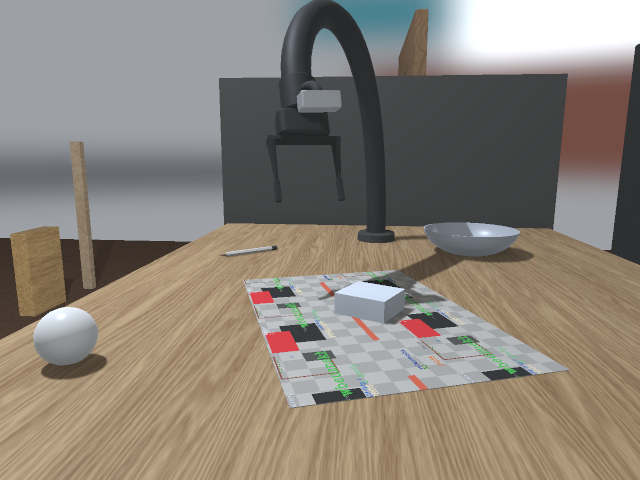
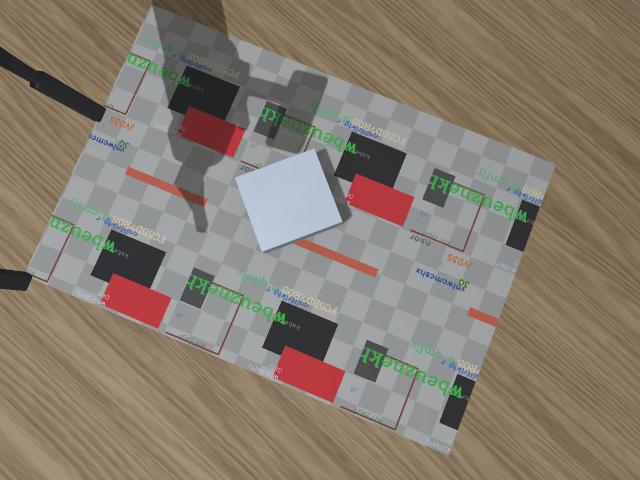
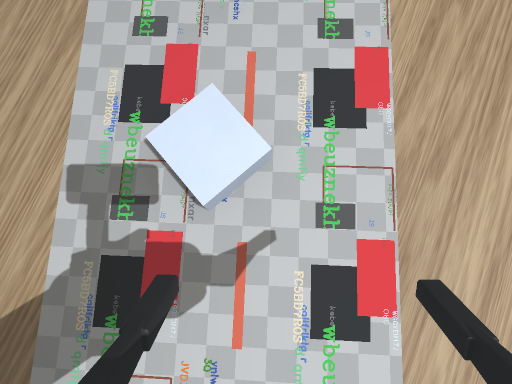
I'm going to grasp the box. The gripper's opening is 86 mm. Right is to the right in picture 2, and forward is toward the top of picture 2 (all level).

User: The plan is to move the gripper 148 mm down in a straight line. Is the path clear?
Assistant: No.
